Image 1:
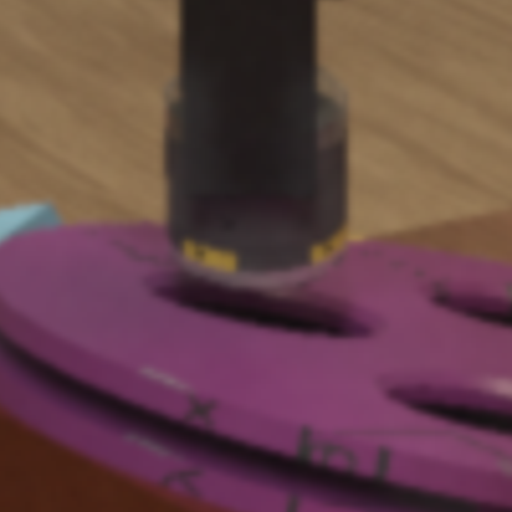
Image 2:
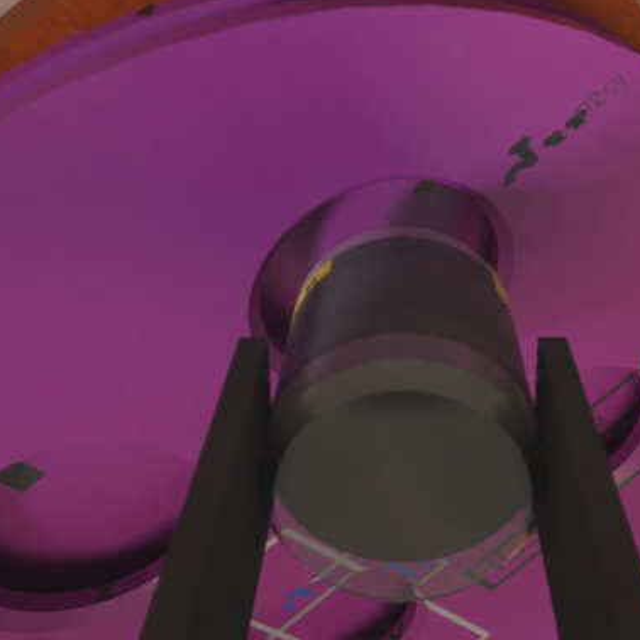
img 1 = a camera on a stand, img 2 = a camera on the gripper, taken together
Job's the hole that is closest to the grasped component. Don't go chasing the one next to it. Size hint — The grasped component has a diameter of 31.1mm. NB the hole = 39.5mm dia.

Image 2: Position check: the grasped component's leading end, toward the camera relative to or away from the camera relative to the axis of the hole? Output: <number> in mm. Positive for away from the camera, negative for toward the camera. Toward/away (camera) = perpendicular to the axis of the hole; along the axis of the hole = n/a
-2.8

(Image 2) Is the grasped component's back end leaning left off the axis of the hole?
Yes

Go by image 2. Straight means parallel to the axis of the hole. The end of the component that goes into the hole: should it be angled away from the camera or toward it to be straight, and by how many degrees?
Toward the camera, 15°

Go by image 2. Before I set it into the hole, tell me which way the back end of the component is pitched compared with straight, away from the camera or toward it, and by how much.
Toward the camera by 15°
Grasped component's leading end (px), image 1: [257, 255]
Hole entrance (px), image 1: [266, 303]
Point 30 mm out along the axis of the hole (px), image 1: [296, 131]
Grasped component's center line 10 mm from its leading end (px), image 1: [257, 202]
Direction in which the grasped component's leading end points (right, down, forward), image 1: [-0.04, 0.79, 0.61]
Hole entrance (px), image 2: [388, 292]
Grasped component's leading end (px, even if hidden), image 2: [402, 316]
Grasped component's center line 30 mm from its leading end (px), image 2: [402, 490]
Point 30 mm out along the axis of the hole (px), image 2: [455, 465]
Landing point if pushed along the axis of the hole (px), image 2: [387, 278]
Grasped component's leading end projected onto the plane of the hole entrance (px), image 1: [249, 300]

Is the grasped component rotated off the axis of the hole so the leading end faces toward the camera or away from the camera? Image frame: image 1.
Away

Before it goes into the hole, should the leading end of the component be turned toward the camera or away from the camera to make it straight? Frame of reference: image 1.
toward

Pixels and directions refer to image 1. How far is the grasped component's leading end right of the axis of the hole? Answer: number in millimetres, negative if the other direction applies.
-2.8
